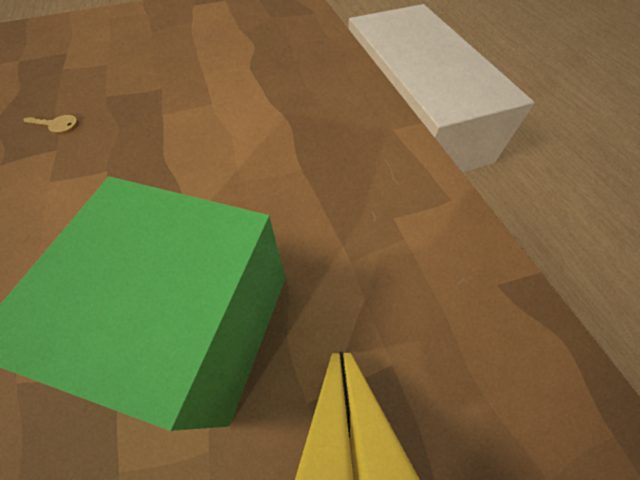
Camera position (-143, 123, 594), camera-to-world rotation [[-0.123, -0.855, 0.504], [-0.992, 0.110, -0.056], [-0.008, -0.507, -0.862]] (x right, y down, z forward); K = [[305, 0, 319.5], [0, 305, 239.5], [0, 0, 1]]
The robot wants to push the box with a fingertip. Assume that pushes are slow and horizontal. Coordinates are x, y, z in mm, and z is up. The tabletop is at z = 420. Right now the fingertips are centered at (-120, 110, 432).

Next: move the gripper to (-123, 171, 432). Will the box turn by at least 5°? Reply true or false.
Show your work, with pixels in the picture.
The push goes from (341, 362) to (218, 385).
In the picture, it goes mostly left.
The center of mass is at (170, 304). Projected to the push's height, it's at (187, 317).
The push's line passes below the center of mass.
Pushing left, below the center of mass, turns it clockwise.
Answer: true

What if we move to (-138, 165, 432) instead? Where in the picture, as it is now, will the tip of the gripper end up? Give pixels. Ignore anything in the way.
(230, 420)
